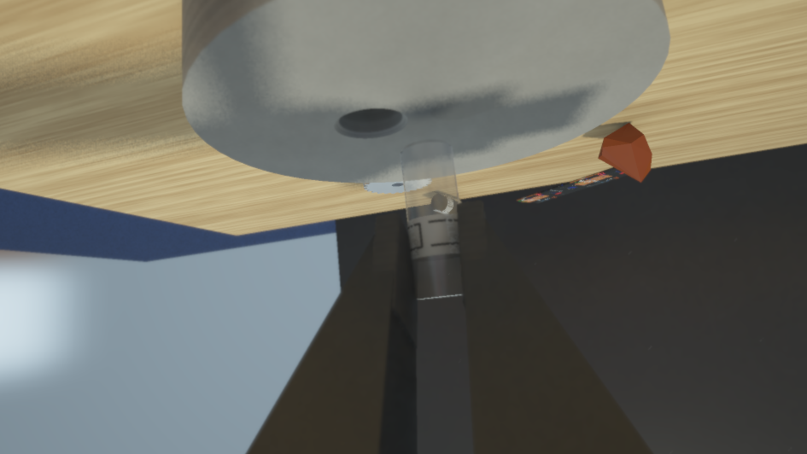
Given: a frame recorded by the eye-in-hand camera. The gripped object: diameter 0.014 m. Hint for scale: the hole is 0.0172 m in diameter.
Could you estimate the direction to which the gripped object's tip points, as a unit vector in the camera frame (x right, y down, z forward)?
[-0.10, -0.97, 0.20]
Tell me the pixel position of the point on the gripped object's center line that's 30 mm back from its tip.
[439, 259]
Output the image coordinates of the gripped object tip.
[425, 148]
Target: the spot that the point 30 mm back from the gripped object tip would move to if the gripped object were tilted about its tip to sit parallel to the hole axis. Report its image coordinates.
[439, 259]
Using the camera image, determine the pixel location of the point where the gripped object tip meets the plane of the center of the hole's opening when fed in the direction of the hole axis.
[422, 120]
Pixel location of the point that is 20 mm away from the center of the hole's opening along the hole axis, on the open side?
[378, 196]
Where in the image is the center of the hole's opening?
[371, 124]
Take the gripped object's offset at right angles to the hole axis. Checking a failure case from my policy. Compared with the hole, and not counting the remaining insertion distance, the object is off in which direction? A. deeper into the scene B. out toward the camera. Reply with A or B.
A
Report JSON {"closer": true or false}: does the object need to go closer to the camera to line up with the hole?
{"closer": true}
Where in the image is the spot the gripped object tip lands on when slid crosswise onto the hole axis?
[374, 152]
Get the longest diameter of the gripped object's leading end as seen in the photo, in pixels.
47 px
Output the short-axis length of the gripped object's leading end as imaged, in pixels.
16 px
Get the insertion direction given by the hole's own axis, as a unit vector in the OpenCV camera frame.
[-0.10, -0.97, 0.20]
